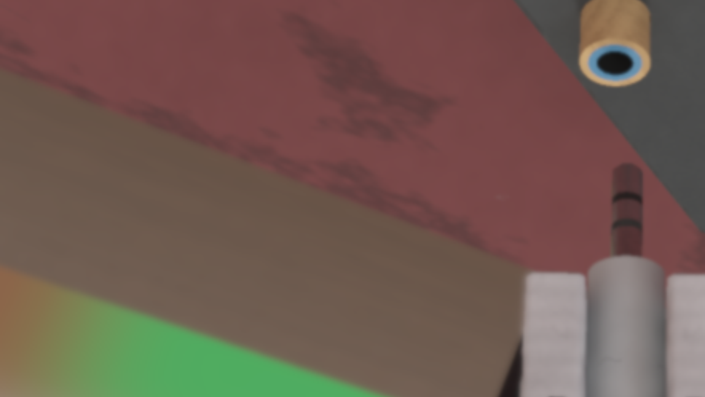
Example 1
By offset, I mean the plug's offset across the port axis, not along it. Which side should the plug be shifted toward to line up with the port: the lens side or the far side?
the lens side
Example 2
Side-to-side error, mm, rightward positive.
2 mm
